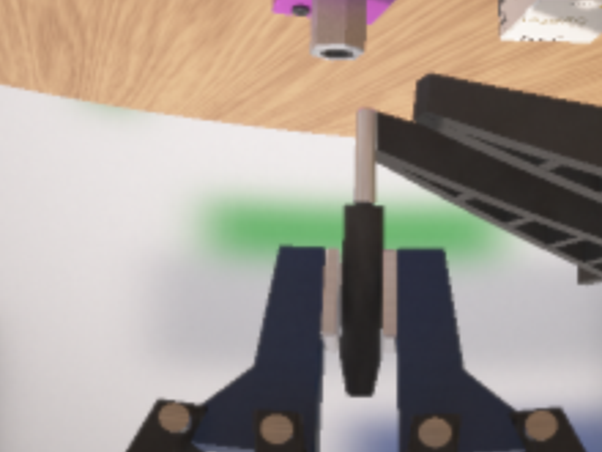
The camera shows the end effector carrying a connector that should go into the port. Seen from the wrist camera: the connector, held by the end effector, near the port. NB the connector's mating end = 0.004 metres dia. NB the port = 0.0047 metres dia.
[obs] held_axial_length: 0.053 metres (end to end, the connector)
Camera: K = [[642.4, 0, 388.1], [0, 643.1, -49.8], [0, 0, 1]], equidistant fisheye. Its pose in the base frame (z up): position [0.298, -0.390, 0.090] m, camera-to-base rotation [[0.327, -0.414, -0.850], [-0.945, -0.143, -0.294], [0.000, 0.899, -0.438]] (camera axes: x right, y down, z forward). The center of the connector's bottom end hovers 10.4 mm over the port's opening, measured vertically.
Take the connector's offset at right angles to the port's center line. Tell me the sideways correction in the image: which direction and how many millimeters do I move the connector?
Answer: Left, 5.8 mm

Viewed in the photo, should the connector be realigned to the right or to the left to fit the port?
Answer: Left

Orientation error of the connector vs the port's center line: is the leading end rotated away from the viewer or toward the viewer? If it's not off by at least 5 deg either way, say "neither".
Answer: neither

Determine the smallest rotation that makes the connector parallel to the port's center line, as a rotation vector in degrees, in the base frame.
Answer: [1, 0, 0]

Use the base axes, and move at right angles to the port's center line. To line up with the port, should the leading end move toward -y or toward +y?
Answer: +y

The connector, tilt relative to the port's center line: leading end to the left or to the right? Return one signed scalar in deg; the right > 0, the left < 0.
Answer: 1

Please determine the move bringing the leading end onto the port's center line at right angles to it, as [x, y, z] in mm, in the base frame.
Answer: [-0.9, 5.7, 0.0]

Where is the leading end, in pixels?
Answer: [367, 109]

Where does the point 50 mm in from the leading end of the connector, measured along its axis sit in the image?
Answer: [360, 380]

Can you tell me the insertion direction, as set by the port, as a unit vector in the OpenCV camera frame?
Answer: [0.00, -0.90, 0.44]

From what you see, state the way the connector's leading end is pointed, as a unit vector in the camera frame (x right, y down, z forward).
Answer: [0.02, -0.89, 0.45]

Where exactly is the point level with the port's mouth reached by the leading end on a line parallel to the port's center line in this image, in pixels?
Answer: [367, 55]
